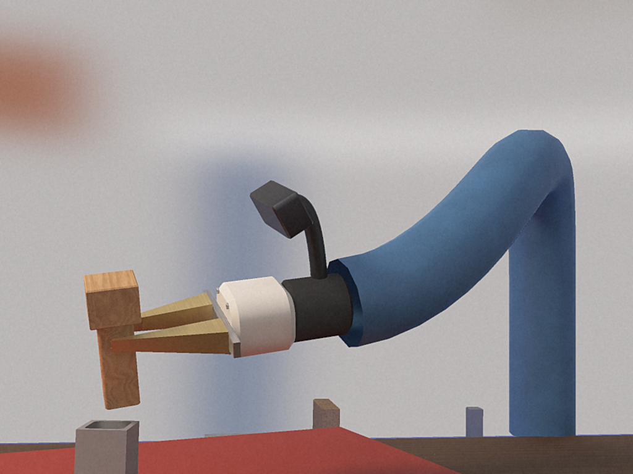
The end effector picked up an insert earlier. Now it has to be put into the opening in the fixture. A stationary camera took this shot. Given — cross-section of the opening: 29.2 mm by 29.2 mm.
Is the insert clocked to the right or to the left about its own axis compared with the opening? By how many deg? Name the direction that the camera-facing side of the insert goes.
20° right

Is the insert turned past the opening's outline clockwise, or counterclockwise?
counterclockwise

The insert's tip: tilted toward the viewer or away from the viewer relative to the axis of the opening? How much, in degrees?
20° away

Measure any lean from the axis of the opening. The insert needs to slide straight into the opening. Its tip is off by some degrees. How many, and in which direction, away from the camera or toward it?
20 degrees, away from the camera.

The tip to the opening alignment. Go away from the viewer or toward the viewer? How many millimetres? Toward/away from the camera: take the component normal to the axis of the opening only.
Unclear from this view: probably between 24.0 mm toward and 7.0 mm toward. I'd look again from closer, or from another side.

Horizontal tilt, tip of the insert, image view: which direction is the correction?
Left

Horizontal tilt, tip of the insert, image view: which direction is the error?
Right

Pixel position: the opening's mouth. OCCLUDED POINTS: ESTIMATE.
(108, 424)

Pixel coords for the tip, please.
(121, 399)

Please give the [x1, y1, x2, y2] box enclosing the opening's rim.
[83, 420, 133, 429]

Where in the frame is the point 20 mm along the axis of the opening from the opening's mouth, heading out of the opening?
(109, 398)

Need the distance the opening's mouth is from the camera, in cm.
59.8 cm

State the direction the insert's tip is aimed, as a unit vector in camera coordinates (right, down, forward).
[0.01, 0.95, 0.30]

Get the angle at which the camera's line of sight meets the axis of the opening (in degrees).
79

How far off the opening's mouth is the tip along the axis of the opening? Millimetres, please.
16.4 mm

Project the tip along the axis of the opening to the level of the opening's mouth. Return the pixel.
(120, 421)
